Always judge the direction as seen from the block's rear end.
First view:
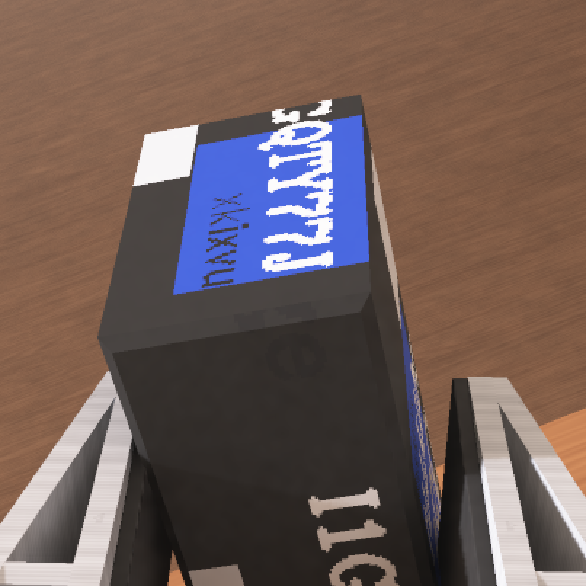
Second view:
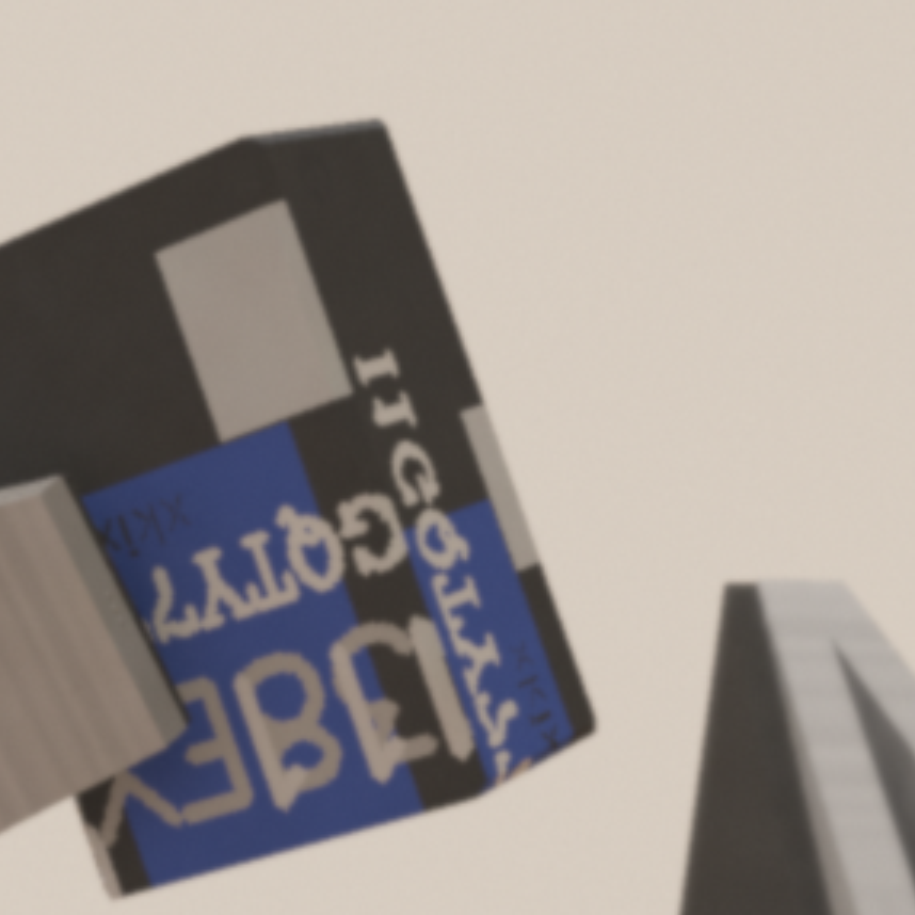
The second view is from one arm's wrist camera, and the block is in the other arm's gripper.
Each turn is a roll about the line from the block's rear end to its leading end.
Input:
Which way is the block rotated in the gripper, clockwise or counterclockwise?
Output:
Counterclockwise
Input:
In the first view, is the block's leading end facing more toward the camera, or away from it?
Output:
Away
